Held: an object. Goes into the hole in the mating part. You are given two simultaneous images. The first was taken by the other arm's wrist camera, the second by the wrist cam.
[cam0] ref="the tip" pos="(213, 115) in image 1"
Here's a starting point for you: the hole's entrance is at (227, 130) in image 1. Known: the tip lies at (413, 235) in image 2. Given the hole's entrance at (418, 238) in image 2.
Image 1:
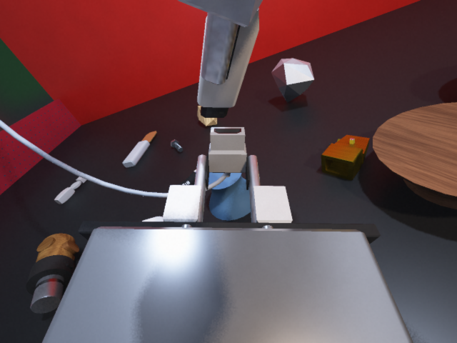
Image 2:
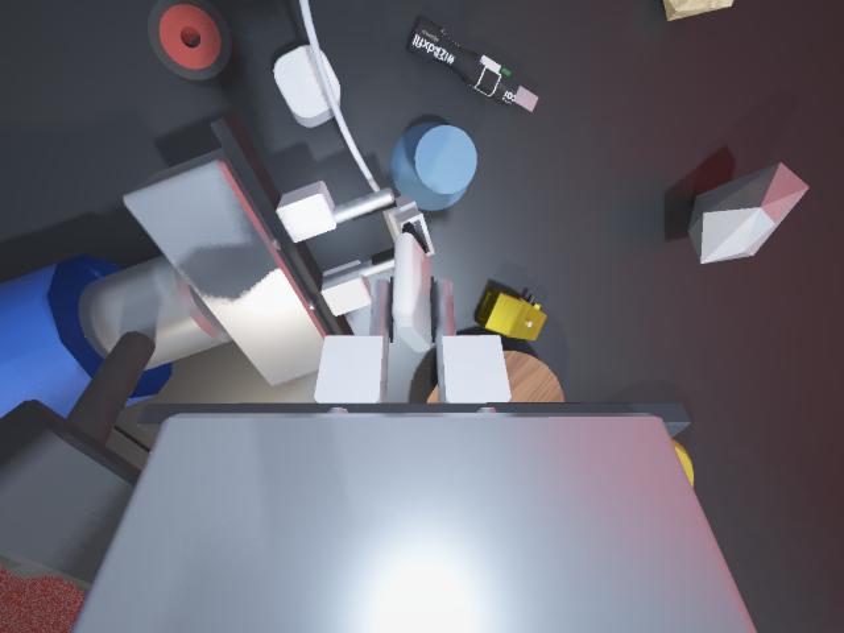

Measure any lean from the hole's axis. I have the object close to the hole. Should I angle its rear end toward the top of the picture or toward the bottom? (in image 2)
Top
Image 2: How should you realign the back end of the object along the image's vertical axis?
Tilt it up
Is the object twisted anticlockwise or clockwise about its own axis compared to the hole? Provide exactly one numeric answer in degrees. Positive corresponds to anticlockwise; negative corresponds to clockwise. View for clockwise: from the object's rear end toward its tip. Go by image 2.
14
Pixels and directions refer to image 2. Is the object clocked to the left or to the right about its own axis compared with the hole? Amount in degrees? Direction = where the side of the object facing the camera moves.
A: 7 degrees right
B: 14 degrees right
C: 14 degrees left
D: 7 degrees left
C
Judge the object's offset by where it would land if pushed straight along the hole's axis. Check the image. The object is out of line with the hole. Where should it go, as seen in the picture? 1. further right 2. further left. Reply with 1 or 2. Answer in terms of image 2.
1
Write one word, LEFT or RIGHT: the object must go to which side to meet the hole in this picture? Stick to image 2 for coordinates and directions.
RIGHT
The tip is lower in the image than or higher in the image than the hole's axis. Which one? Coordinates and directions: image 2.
higher
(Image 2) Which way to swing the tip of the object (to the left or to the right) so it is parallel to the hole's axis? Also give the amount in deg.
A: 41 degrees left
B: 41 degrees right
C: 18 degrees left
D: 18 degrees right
C
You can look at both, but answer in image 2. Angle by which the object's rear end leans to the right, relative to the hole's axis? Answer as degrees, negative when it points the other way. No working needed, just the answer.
-18
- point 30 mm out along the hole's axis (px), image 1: (227, 75)
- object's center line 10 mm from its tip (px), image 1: (216, 100)
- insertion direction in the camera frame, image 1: [0.01, 0.79, 0.61]
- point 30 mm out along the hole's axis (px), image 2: (445, 266)
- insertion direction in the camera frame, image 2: [-0.32, -0.50, 0.80]
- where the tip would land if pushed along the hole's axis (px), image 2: (404, 227)
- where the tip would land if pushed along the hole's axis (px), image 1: (214, 134)
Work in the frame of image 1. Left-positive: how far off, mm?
7.6 mm
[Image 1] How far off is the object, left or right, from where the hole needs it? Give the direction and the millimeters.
7.6 mm left
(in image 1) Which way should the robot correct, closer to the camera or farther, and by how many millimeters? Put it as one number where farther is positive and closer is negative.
+3.6 mm
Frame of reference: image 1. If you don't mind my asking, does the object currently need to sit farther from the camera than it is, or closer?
farther
